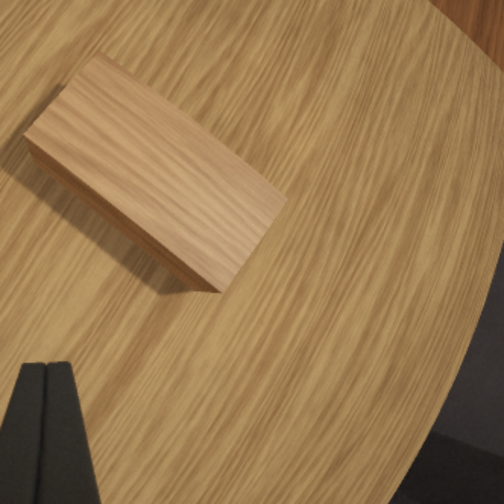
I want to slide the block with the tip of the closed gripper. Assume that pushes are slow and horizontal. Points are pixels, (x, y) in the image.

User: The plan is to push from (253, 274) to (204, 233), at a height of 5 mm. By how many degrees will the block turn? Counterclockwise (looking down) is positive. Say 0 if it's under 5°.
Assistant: 0
